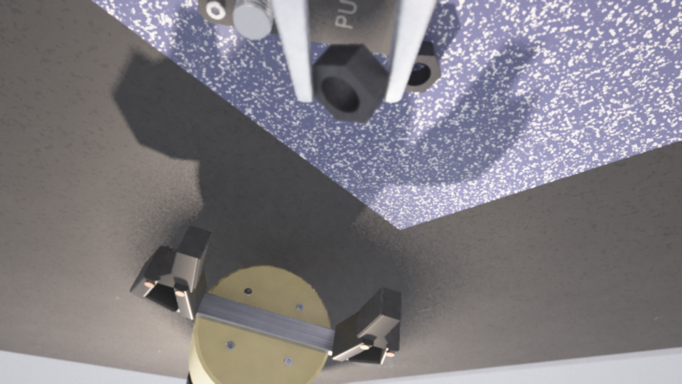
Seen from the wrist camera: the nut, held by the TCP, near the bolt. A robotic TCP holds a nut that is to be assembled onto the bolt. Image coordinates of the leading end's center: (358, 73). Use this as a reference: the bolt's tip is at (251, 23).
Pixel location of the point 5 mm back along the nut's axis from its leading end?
(347, 86)

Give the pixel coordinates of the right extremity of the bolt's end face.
(270, 27)

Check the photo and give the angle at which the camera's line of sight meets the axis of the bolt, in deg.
35 deg

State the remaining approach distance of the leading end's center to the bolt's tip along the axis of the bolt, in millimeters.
12 mm

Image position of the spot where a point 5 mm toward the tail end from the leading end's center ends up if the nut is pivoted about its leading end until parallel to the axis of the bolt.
(357, 87)

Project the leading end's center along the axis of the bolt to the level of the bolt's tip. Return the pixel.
(358, 42)

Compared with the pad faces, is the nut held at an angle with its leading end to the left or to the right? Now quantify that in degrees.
Right, 31 deg

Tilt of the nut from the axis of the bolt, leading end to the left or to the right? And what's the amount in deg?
Right, 27 deg

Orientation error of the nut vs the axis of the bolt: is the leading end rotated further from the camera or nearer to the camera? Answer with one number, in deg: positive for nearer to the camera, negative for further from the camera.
+10

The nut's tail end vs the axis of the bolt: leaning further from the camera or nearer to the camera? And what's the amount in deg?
Further, 10 deg

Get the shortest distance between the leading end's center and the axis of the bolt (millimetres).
27 mm
